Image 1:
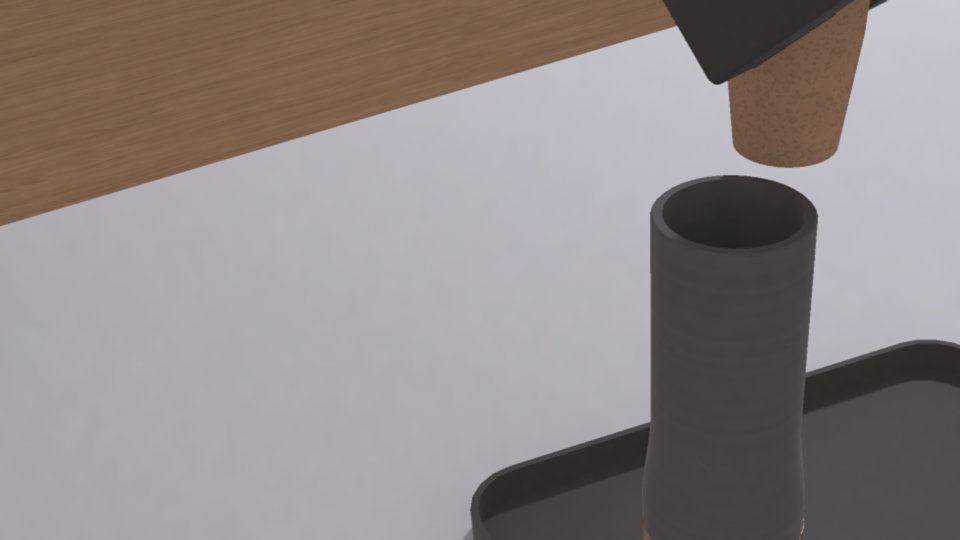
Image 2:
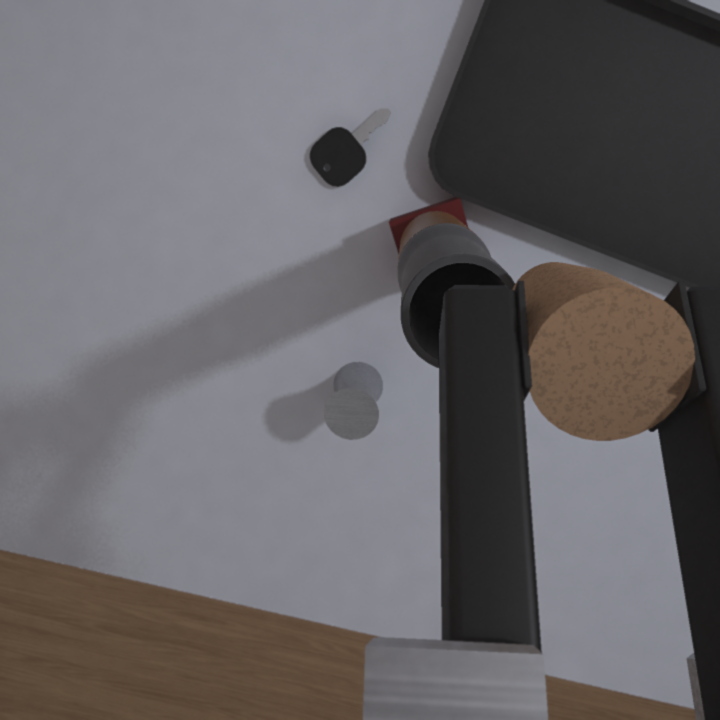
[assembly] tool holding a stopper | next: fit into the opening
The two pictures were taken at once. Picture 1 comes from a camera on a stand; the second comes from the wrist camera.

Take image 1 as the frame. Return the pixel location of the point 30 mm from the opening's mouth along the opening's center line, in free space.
(739, 52)

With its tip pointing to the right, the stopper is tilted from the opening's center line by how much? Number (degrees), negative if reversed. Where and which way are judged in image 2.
1

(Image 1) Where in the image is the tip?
(785, 142)

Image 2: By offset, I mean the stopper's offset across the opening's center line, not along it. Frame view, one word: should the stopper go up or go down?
down

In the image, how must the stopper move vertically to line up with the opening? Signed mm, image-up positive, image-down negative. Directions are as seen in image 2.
-4.0 mm

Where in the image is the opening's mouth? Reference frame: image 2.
(461, 314)

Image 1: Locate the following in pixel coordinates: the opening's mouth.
(733, 212)

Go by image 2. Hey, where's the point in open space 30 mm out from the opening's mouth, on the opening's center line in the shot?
(473, 348)

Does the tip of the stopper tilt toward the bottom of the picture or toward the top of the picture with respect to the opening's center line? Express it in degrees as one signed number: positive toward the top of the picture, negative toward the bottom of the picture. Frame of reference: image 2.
1

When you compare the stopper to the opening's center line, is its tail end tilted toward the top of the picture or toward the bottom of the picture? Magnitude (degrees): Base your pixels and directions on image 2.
down, 1 degree

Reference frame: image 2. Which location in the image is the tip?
(551, 303)

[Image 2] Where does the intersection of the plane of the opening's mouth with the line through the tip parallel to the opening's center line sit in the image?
(546, 299)

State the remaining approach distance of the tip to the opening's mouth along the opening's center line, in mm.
4.8 mm

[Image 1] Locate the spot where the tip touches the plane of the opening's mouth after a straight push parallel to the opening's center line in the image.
(783, 166)

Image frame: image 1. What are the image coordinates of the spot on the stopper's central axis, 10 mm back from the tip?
(788, 93)

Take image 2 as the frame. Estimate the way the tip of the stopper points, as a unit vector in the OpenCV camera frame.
[0.09, -0.31, 0.95]
